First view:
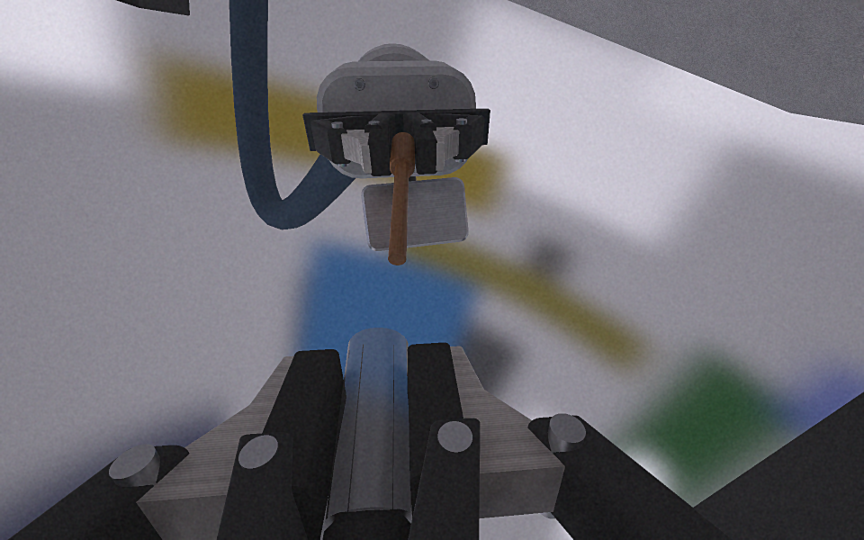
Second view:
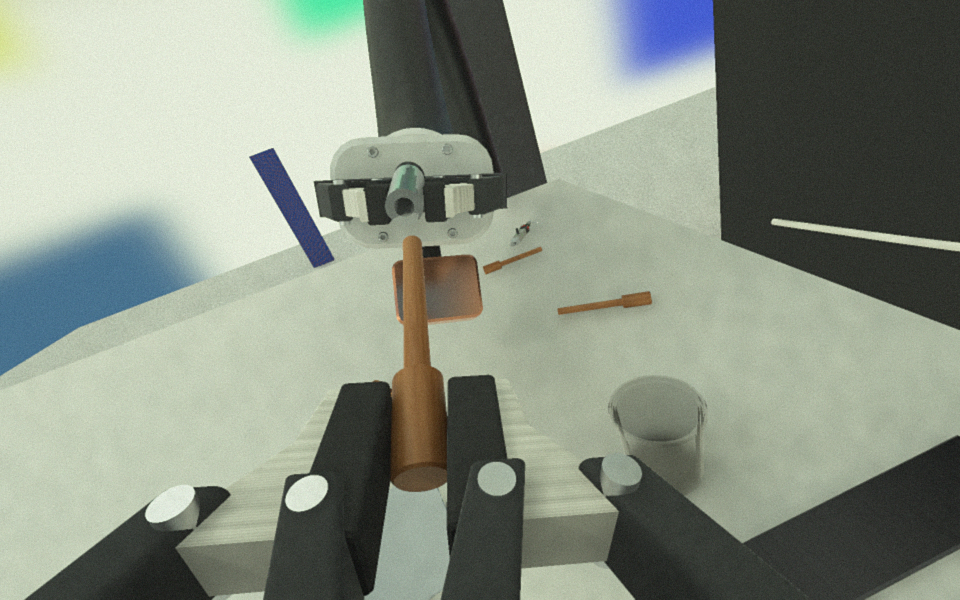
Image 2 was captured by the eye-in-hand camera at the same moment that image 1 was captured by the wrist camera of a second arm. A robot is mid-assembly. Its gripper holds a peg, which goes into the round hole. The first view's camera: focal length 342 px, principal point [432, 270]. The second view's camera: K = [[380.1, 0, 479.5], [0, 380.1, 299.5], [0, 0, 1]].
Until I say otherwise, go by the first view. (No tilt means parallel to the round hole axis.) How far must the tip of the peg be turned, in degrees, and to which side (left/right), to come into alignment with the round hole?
2 degrees, right
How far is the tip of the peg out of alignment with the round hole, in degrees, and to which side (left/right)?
2 degrees, left
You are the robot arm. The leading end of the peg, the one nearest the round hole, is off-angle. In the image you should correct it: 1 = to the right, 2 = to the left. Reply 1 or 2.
1
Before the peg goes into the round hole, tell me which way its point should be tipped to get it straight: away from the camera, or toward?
Toward
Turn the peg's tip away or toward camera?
toward
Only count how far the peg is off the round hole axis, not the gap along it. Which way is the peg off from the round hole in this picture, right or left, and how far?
Right, 4.0 mm
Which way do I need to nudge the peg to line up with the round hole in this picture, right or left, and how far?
Left, 4.0 mm
